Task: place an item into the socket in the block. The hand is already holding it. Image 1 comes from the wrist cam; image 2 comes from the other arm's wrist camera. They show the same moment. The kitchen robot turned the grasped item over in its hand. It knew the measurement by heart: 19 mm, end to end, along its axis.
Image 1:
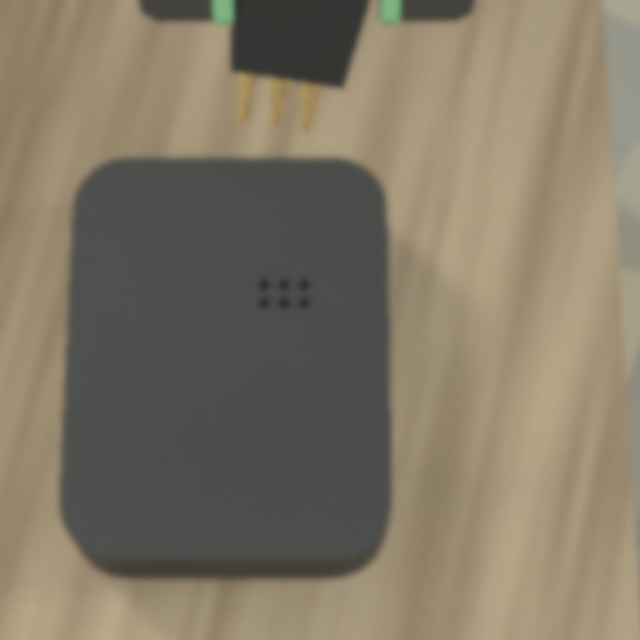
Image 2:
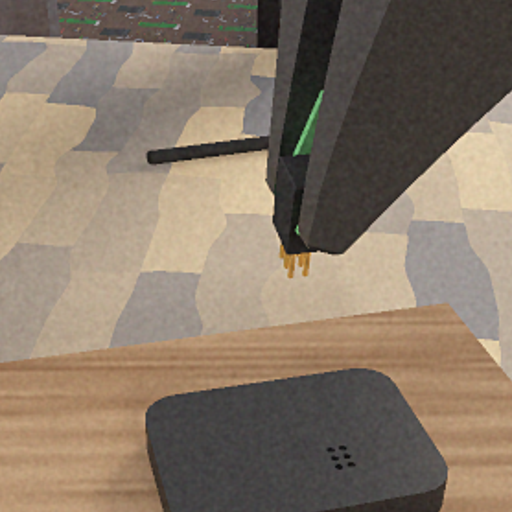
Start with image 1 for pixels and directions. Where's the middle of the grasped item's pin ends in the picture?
x=273, y=108

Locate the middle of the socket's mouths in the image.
x=284, y=293

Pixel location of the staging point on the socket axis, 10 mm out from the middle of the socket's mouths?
x=282, y=244

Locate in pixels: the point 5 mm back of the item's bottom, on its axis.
x=284, y=59

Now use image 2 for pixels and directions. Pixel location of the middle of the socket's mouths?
x=340, y=456

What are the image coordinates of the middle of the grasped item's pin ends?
x=293, y=265

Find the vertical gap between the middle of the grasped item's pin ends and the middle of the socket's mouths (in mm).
45.0

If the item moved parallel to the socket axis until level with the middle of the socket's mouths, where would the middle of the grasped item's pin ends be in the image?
x=283, y=467

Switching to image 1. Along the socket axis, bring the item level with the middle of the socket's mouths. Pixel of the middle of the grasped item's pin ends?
x=285, y=380

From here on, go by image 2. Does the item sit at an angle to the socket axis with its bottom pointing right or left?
left

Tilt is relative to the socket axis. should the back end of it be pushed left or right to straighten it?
left

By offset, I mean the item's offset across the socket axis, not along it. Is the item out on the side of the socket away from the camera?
No

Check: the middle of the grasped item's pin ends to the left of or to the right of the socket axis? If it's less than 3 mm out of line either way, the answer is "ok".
left

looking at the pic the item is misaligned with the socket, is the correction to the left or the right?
to the right

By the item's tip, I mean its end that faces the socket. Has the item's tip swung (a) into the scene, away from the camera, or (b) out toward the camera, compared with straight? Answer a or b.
a

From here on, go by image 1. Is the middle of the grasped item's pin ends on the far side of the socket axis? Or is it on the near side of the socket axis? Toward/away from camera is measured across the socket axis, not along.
near side

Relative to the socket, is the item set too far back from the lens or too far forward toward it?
Too far forward toward the lens, 12.0 mm.
